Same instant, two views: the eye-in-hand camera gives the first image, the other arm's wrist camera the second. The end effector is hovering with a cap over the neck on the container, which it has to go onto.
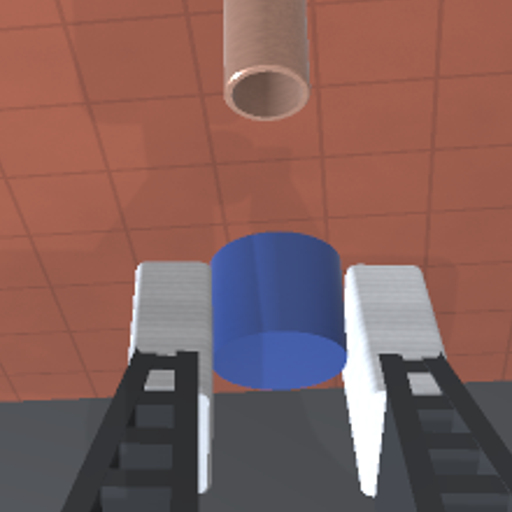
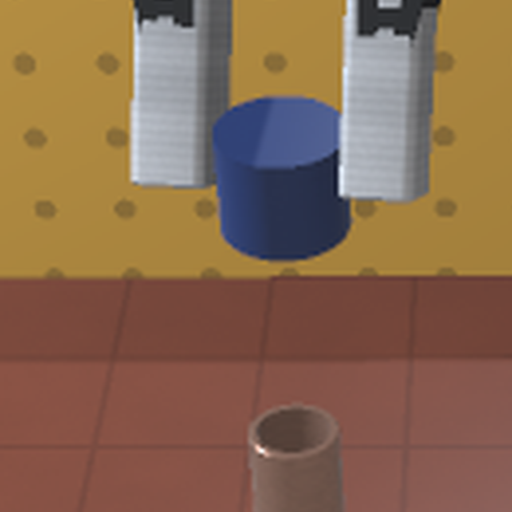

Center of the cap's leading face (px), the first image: (275, 263)
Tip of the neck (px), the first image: (267, 94)
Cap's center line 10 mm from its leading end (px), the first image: (277, 330)
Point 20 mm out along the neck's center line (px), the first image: (270, 202)
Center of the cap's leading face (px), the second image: (286, 225)
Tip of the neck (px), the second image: (293, 430)
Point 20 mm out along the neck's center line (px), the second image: (285, 311)
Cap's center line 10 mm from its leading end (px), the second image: (281, 161)
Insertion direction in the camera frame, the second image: [0.01, 0.76, 0.65]
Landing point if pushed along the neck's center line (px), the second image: (299, 419)
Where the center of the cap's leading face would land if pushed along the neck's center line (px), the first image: (269, 83)
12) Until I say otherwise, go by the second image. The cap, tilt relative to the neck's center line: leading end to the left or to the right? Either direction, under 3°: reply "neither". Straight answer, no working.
neither
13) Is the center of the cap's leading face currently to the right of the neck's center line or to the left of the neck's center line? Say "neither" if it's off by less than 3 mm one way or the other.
neither
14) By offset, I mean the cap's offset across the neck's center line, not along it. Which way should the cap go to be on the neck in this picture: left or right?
left
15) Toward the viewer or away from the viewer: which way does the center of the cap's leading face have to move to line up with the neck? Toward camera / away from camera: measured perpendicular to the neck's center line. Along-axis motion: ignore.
Toward
